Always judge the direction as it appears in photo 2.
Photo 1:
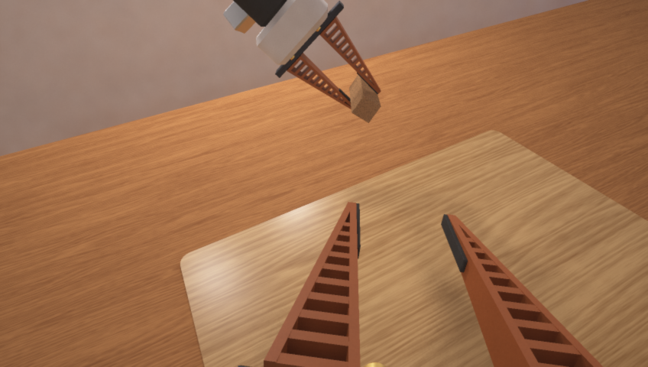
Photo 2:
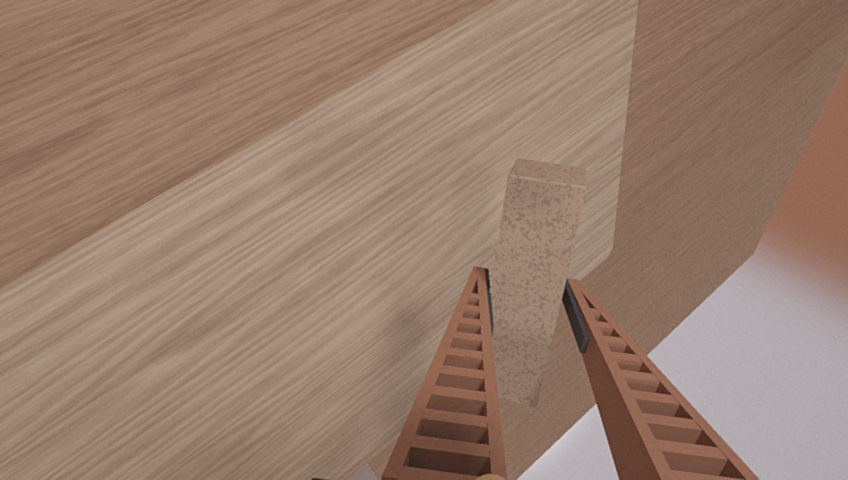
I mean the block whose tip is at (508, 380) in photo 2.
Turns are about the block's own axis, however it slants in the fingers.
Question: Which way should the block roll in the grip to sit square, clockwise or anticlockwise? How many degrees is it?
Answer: Anticlockwise, 12.9°

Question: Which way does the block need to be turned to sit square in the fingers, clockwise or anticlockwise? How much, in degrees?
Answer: Anticlockwise, 12.9°
